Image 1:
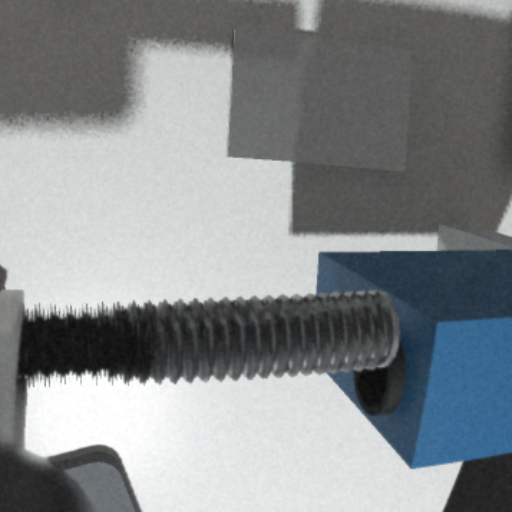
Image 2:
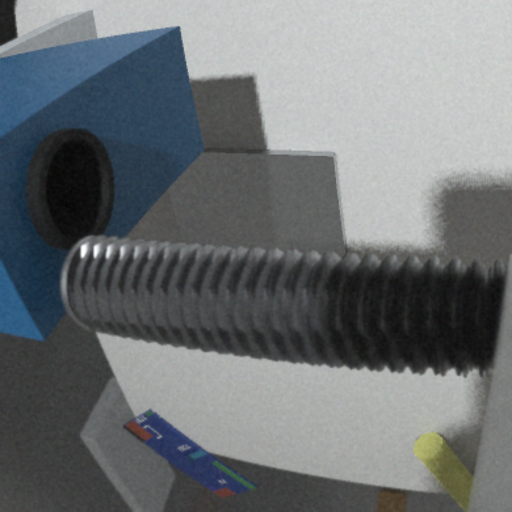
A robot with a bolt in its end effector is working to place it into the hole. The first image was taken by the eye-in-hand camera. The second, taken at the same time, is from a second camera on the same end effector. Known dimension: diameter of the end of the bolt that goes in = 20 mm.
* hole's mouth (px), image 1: (370, 369)
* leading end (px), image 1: (382, 329)
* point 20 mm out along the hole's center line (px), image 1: (304, 374)
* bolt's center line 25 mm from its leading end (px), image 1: (291, 335)
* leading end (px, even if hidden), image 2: (90, 282)
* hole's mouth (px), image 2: (79, 189)
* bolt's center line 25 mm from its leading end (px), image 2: (178, 294)
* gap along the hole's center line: 3.8 mm
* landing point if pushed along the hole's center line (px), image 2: (78, 281)
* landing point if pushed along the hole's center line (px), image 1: (395, 328)

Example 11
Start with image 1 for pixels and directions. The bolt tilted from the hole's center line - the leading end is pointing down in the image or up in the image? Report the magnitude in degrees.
up, 1 degree

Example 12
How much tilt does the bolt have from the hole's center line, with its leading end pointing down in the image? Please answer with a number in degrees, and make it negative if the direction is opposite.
-1

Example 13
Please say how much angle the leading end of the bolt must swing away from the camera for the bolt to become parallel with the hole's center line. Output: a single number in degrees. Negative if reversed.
-3

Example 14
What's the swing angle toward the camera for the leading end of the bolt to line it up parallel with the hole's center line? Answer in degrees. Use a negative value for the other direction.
3

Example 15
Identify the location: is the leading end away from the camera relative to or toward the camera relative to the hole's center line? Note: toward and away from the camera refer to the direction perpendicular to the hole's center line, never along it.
toward

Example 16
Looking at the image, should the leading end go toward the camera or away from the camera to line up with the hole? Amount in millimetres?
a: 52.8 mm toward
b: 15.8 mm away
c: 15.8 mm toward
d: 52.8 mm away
b

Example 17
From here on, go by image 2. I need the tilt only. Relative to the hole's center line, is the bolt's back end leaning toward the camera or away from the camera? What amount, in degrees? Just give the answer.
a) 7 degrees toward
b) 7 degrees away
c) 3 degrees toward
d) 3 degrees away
c

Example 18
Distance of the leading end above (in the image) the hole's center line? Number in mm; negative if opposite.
-19.0

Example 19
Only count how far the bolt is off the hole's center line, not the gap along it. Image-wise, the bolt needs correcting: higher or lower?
Higher
